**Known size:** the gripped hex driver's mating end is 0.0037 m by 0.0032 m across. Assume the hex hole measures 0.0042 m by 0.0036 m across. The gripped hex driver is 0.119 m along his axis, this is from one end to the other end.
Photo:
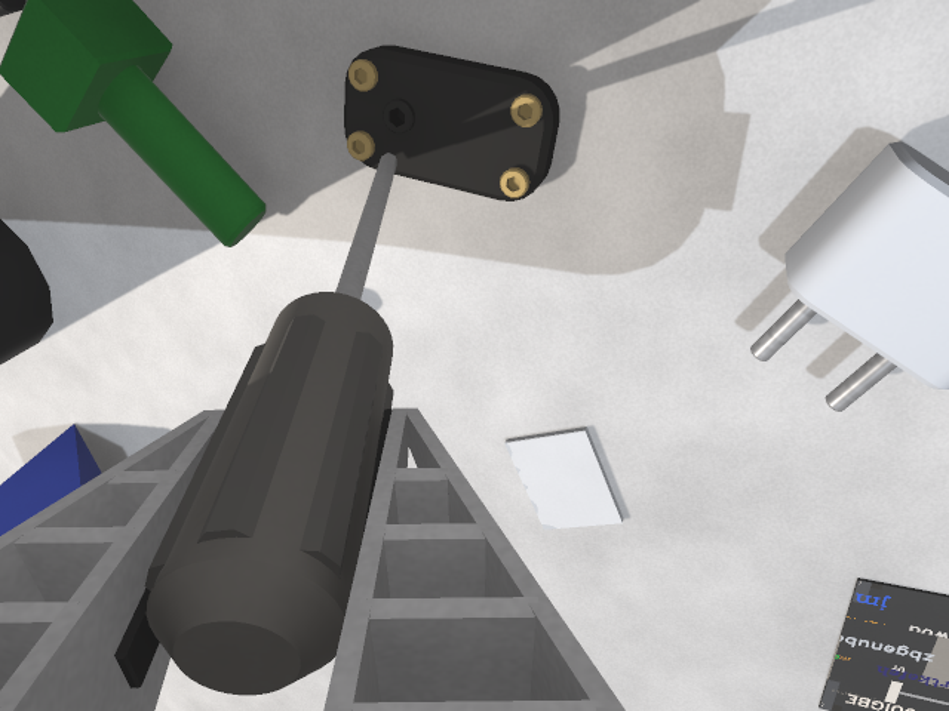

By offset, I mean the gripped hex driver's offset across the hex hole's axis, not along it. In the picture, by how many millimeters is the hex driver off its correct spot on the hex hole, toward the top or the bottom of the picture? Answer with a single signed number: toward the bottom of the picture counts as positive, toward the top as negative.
+7 mm

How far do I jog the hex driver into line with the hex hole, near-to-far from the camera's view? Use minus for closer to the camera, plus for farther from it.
-6 mm

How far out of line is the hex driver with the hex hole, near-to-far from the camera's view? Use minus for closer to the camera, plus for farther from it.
+6 mm

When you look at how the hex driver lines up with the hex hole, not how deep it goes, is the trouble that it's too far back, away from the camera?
Yes

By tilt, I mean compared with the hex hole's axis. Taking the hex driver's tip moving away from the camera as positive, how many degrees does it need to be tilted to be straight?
-16°

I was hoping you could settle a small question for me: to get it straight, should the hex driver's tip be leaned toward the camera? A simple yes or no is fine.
Yes

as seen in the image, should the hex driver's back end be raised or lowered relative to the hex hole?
it should be raised.

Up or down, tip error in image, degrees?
Up 11°

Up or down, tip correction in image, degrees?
Down 11°
